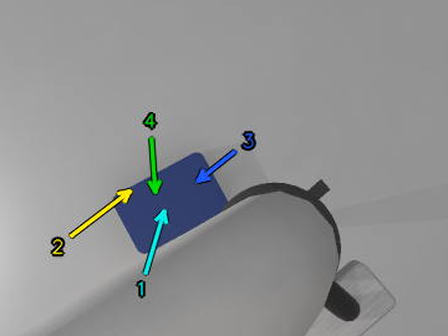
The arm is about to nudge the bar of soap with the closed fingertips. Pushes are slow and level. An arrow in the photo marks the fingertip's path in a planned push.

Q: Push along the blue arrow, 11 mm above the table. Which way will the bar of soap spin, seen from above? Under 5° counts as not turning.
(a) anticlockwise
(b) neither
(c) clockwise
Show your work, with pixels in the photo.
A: The push goes from [234, 151] to [198, 180].
In the photo, it goes mostly left.
The center of mass is at [171, 202].
The push's line passes through the center of mass.
Pushing left, through the center of mass, slides it with almost no turn.
Answer: b
